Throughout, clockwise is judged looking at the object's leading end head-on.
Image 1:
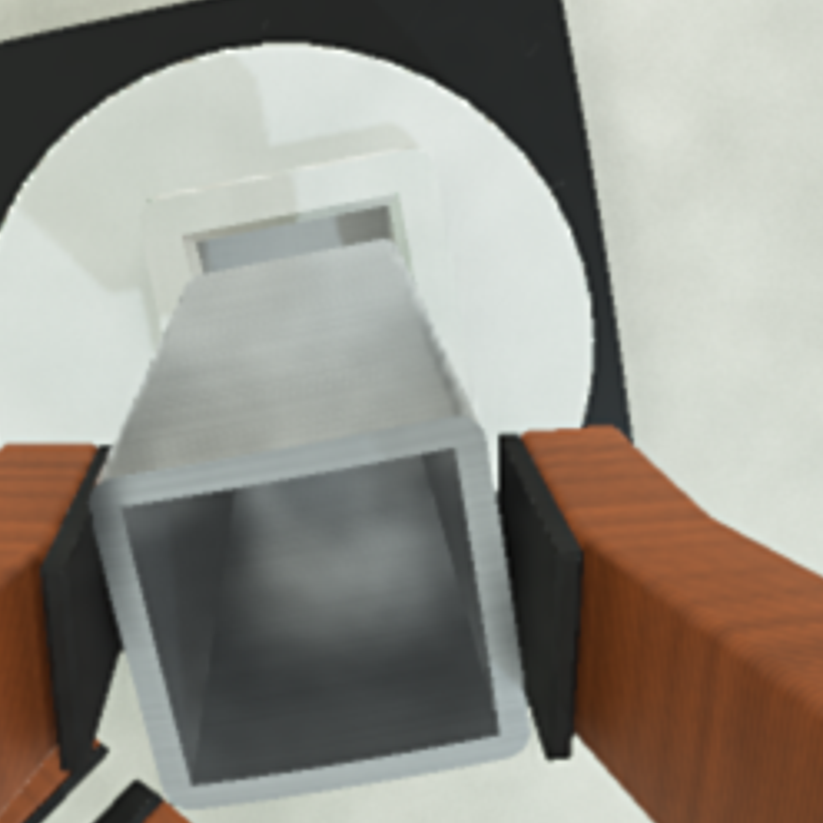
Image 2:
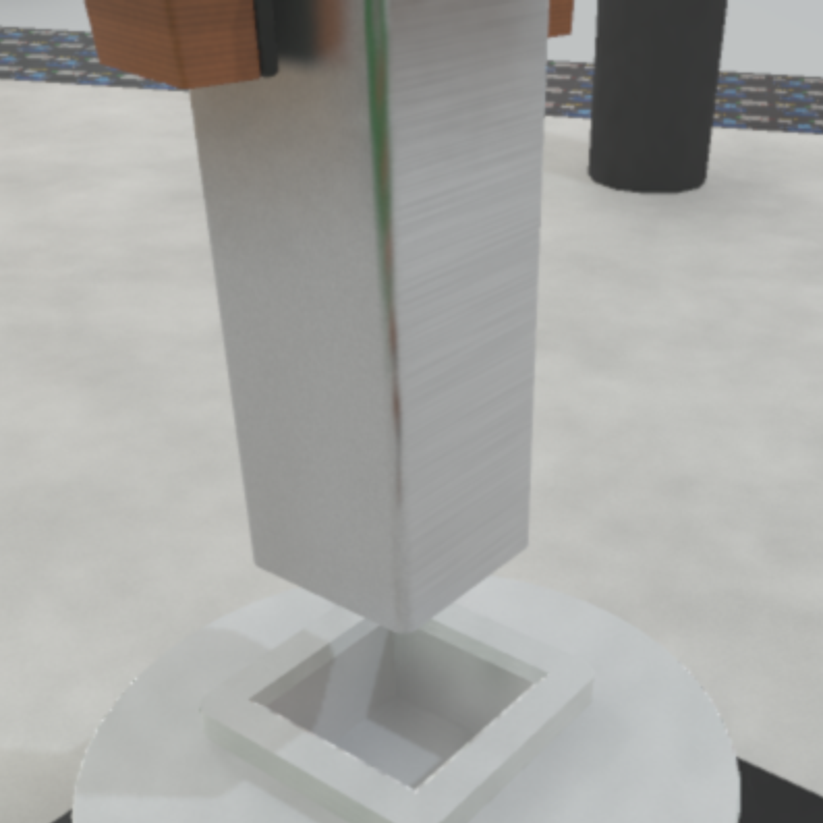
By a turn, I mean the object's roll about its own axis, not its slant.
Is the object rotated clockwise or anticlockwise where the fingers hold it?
Clockwise
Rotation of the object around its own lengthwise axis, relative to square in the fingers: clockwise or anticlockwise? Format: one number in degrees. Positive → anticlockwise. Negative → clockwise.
-9
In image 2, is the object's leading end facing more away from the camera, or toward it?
Away
